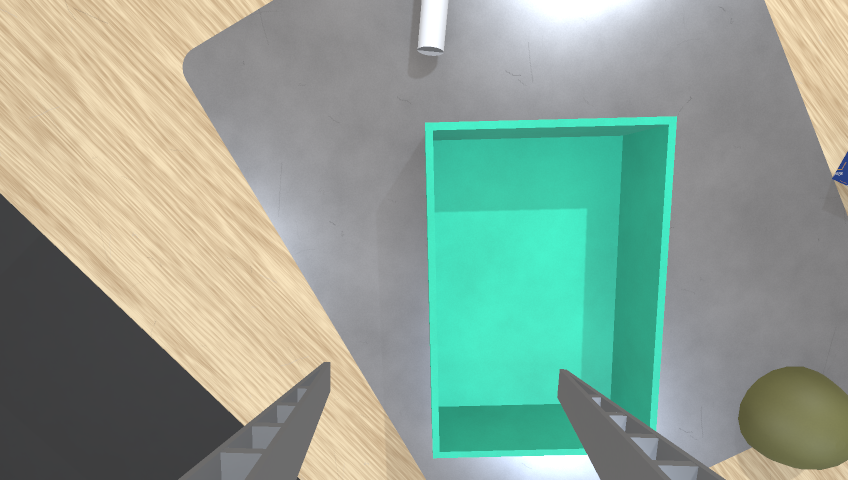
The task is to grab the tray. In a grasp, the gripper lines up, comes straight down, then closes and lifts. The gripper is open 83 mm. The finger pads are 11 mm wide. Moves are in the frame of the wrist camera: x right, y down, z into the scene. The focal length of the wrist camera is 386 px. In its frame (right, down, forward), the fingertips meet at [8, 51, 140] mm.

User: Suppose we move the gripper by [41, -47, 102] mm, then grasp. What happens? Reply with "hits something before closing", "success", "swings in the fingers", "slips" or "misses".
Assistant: hits something before closing

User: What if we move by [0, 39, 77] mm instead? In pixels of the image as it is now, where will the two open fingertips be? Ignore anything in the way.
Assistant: [363, 396] and [510, 401]

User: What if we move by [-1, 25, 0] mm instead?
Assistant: [326, 443] and [554, 450]

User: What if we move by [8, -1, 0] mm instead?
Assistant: [353, 372] and [581, 379]

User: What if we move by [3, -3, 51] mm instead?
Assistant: [361, 333] and [528, 338]
